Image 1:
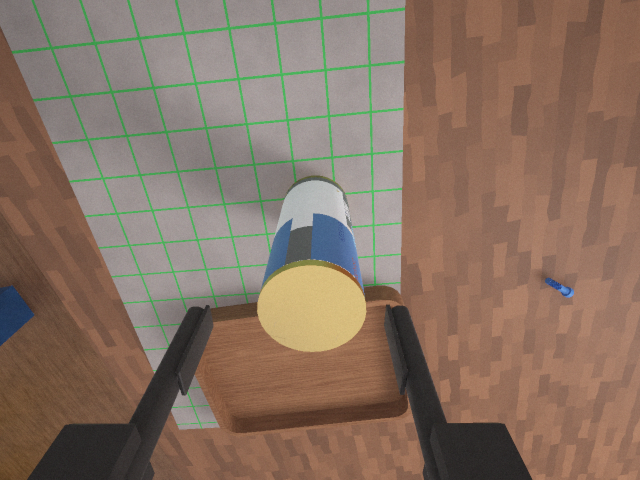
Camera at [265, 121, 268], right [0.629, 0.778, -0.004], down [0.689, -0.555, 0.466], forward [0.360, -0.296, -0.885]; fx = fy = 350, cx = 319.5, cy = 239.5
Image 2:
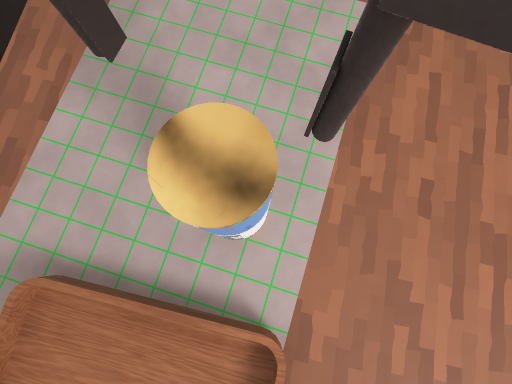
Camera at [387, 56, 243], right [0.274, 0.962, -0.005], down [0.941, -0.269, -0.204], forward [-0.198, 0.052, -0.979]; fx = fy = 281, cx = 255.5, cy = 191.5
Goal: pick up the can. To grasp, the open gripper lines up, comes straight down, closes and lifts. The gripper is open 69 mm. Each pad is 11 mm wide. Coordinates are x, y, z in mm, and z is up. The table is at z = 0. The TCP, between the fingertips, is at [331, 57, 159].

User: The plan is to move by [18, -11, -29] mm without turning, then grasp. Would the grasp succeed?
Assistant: Yes

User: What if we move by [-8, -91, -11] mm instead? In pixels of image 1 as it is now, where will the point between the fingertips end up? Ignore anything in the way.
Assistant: [150, 380]

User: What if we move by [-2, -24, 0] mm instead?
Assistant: [250, 340]

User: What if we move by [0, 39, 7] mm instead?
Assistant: [382, 272]

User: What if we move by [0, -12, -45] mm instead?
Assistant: [285, 270]

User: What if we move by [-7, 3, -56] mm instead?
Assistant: [300, 234]

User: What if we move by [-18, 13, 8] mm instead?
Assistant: [291, 279]

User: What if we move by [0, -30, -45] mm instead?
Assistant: [260, 287]
